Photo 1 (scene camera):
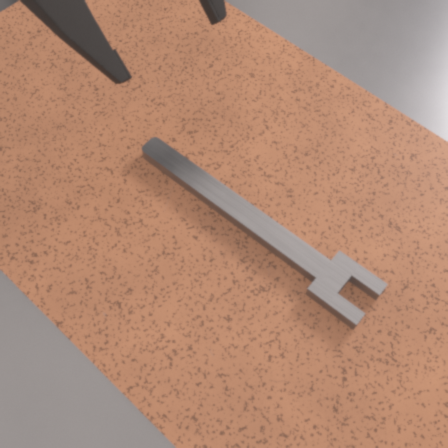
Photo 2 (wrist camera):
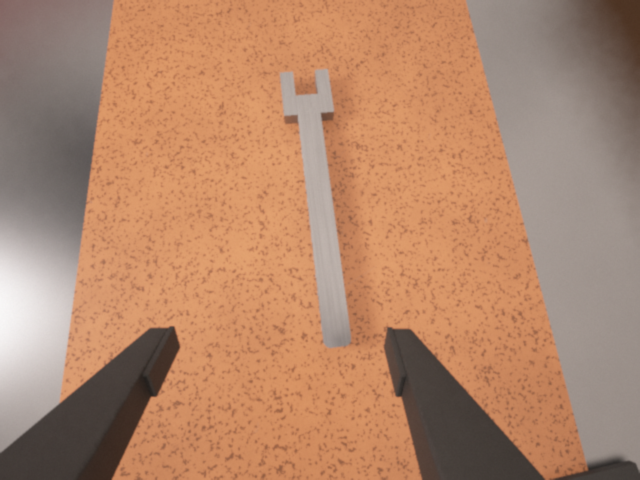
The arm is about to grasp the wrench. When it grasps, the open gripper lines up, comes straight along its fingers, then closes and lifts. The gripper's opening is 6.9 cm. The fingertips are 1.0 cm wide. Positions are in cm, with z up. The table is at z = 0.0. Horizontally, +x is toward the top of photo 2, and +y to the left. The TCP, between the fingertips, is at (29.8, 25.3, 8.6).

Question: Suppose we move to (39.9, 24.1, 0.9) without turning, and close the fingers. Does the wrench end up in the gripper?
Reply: Yes.

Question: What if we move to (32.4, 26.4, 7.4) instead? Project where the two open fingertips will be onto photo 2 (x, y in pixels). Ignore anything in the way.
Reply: (171, 264) and (346, 266)

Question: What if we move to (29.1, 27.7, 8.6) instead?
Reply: (98, 357) and (311, 358)

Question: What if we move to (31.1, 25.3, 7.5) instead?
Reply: (195, 298) and (376, 299)

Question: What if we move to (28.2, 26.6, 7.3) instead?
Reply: (150, 381) and (342, 381)
